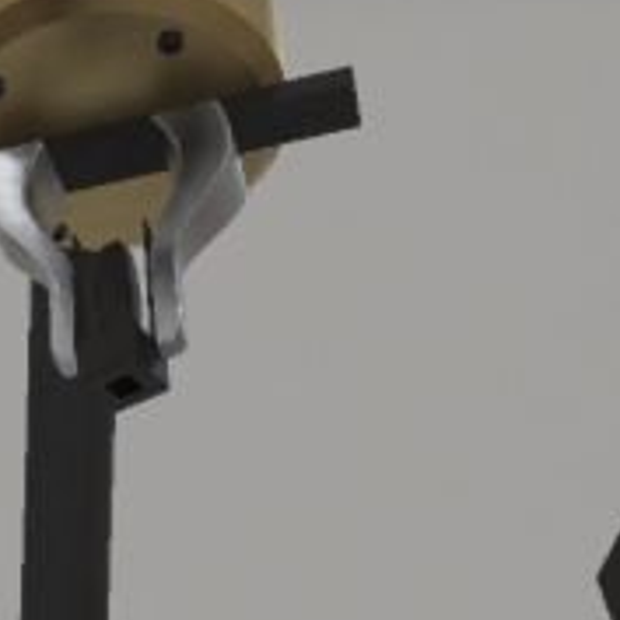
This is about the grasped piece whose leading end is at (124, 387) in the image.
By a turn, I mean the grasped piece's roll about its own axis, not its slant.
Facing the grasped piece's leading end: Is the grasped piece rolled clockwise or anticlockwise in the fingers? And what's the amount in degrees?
19 degrees anticlockwise
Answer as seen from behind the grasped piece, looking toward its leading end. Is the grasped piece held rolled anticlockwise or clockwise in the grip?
Clockwise
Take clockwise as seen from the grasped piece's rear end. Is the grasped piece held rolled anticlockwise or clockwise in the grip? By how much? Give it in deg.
19 degrees clockwise
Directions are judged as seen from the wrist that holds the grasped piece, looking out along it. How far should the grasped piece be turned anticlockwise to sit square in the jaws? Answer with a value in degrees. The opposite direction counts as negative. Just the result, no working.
19
